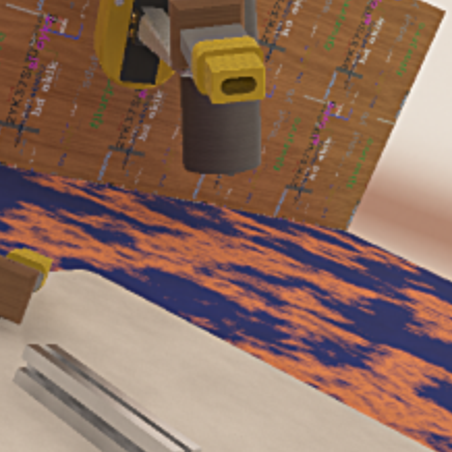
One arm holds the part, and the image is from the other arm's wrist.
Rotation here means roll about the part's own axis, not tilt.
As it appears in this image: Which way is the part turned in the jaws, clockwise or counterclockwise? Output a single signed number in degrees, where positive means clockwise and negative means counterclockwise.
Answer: -13
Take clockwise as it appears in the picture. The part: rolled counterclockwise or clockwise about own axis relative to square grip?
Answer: counterclockwise
